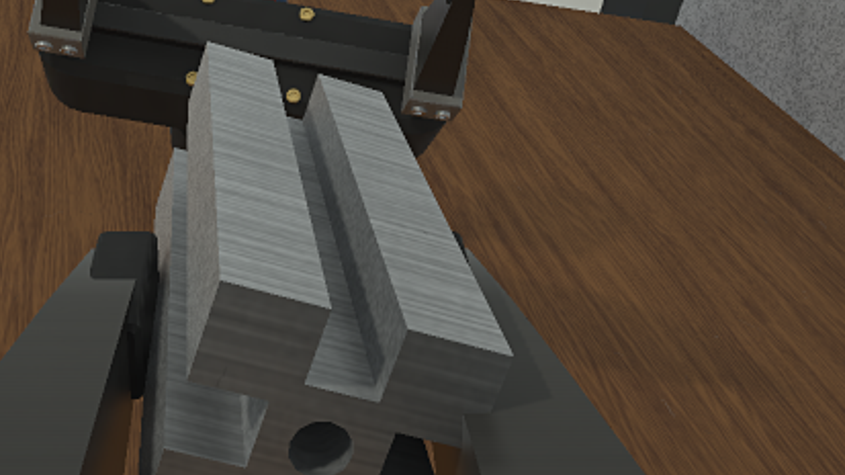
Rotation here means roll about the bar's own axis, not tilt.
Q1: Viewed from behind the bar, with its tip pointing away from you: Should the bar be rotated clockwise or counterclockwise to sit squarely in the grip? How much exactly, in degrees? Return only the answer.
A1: counterclockwise, 18°
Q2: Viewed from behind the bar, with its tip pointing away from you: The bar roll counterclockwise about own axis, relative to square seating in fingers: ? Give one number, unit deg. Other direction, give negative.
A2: -18
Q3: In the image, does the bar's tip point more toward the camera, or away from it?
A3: away
